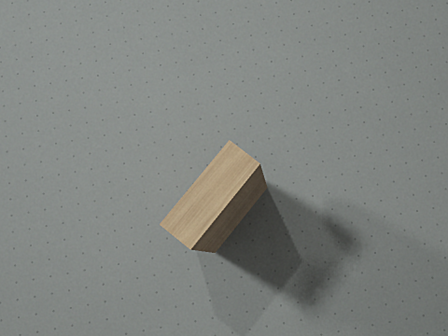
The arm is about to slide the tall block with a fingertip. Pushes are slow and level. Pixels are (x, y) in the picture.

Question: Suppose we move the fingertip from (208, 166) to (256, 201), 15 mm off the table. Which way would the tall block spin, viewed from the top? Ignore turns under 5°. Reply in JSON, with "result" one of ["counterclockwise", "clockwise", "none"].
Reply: {"result": "clockwise"}
